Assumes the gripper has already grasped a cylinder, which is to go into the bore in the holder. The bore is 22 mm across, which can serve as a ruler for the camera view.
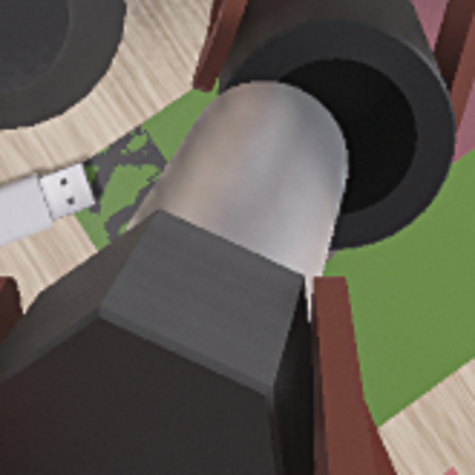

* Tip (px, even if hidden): (268, 156)
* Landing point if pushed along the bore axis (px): (268, 134)
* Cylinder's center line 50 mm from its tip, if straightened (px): (268, 360)
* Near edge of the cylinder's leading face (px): (264, 90)
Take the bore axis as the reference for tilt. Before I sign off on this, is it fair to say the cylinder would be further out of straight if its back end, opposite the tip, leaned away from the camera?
No
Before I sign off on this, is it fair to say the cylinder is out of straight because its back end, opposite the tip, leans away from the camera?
No
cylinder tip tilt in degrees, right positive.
8.1
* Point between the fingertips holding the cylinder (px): (167, 338)
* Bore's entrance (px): (334, 137)
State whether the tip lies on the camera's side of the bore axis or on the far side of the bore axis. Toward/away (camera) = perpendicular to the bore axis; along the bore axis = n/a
Camera's side
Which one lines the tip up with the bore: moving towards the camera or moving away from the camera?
Away
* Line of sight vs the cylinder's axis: 20.6°
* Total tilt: 8.7°
